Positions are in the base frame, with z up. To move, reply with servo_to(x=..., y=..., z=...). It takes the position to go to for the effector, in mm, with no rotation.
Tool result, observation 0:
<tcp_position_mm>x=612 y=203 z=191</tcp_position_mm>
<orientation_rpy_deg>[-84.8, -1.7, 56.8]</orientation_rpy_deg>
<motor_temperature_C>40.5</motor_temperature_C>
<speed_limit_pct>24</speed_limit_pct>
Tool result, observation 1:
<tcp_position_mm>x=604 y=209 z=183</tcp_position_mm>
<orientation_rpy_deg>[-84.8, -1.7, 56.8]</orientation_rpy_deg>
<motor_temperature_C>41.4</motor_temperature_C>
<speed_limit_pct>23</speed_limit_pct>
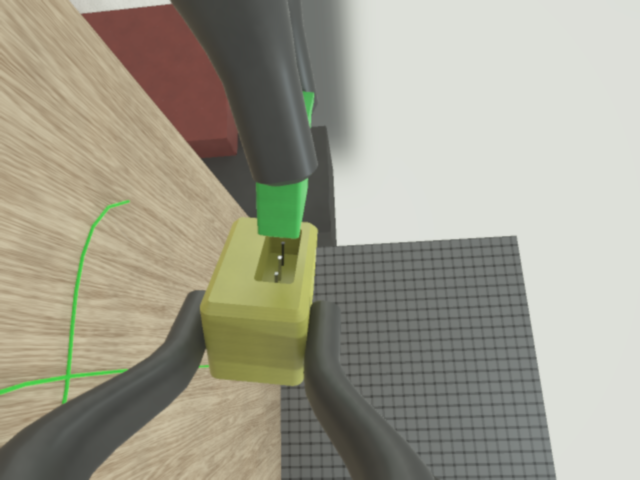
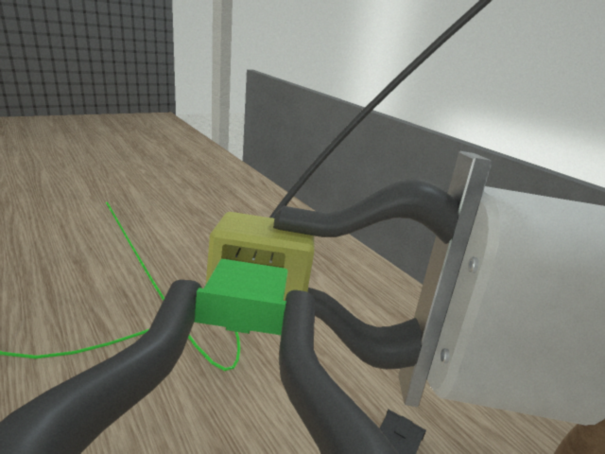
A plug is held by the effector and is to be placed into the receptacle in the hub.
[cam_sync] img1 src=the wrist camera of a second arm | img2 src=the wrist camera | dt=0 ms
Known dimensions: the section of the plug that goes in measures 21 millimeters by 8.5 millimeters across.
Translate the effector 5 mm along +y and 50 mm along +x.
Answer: servo_to(x=654, y=214, z=183)
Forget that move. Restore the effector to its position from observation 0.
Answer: servo_to(x=612, y=203, z=191)
